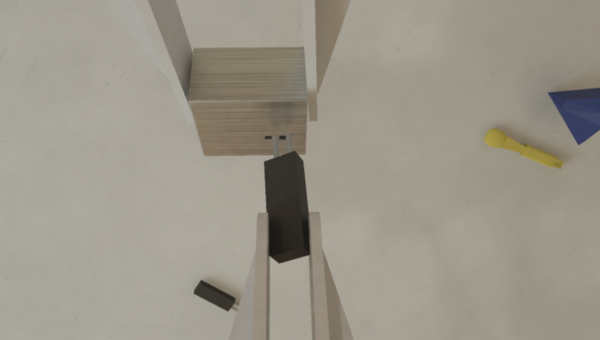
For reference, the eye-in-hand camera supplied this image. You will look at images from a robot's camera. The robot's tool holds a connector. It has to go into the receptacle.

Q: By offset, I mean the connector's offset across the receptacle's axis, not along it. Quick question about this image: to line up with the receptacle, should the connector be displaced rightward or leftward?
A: It should be displaced leftward.

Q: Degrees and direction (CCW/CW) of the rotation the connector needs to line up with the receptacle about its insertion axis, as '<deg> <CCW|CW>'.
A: 25 CW

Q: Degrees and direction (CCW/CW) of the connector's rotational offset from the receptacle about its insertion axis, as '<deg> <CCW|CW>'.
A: 25 CCW

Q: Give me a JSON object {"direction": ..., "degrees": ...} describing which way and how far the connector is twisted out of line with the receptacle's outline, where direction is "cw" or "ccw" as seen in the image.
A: {"direction": "ccw", "degrees": 25}

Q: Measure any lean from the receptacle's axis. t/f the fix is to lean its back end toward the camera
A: false

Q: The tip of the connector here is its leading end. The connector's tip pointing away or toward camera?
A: away

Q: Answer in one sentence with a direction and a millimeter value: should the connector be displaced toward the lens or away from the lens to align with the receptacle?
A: It should be displaced 4 mm away from the lens.

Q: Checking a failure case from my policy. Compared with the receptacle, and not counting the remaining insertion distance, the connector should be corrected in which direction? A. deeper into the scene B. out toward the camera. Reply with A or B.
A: A

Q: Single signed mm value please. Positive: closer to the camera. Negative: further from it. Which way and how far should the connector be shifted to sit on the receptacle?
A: -4

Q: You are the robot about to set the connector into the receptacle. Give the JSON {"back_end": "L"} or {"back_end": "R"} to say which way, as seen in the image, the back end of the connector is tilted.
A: {"back_end": "R"}

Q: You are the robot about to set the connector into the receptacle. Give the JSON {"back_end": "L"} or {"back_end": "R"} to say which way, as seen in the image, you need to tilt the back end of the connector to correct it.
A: {"back_end": "L"}

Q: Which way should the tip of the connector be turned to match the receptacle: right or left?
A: Right

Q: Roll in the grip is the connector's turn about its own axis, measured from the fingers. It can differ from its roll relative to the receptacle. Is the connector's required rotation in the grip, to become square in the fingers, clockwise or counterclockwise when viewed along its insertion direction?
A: Clockwise

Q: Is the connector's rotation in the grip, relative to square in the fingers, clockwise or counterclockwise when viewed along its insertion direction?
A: Counterclockwise
